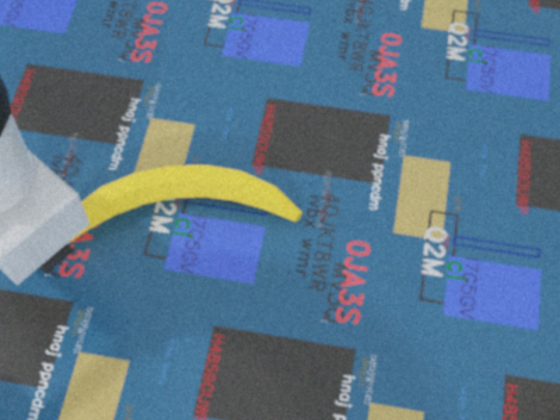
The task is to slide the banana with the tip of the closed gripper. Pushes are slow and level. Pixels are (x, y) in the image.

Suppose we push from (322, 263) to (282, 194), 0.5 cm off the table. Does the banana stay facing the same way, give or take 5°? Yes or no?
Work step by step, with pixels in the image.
In the image, it goes mostly up.
The center of mass is at (173, 193). Projected to the push's height, it's at (174, 197).
The push's line passes right of the center of mass.
Pushing up, right of the center of mass, turns it counterclockwise.
Answer: No
